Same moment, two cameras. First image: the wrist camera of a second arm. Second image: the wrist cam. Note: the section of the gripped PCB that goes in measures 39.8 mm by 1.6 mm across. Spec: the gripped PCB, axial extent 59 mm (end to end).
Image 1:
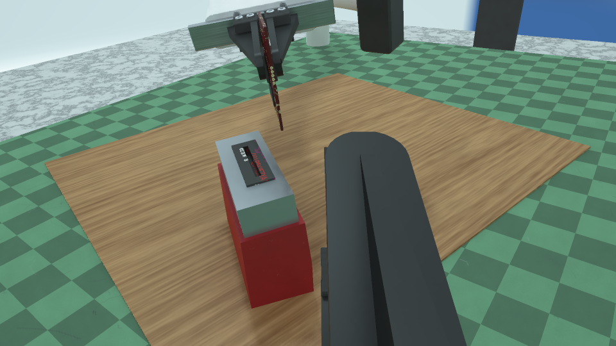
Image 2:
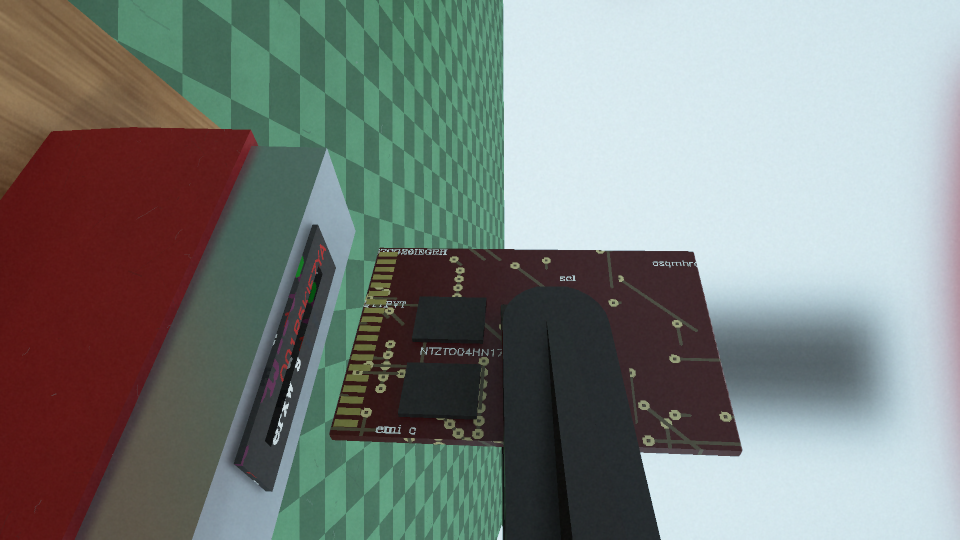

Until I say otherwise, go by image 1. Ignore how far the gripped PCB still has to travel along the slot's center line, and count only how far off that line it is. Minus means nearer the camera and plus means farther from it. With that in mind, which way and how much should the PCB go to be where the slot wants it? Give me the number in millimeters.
-11.1 mm
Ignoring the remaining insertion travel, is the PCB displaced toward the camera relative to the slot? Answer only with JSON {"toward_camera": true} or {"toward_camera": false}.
{"toward_camera": false}
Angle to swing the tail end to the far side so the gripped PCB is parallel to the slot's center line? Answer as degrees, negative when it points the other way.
+2
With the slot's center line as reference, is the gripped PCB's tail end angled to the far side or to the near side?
Near side
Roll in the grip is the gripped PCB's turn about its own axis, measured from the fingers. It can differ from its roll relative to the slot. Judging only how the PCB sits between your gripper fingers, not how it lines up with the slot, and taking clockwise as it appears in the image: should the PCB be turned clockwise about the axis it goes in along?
Yes
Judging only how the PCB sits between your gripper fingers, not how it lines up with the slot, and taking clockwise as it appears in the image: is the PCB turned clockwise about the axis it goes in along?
No
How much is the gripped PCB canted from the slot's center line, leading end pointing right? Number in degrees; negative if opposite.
-1
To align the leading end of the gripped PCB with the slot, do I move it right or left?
Left
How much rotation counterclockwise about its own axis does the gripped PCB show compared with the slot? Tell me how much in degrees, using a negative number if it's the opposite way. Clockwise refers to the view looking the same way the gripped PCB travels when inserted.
-8
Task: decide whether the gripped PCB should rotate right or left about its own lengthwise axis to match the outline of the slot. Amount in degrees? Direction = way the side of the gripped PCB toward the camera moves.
Right, 8 deg
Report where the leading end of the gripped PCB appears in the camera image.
(278, 116)
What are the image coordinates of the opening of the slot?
(251, 160)
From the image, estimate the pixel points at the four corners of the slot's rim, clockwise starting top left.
(242, 147), (247, 145), (261, 175), (255, 176)
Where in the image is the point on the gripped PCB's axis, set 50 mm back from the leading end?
(264, 35)
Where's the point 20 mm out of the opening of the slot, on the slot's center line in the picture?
(244, 131)
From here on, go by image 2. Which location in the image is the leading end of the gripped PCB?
(357, 331)
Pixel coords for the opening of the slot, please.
(296, 348)
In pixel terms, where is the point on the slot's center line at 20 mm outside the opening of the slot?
(388, 353)
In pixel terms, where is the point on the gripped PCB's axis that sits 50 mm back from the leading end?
(655, 338)
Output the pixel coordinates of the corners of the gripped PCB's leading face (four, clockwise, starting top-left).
(378, 248), (380, 254), (331, 439), (328, 433)
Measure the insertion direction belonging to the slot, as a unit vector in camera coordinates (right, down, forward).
[-0.99, -0.04, 0.10]
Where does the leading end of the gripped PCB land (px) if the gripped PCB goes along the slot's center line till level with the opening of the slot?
(245, 325)
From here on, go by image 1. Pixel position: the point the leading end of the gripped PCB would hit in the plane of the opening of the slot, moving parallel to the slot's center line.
(283, 145)
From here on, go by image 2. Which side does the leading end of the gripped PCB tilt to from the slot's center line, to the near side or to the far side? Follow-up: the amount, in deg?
0 deg
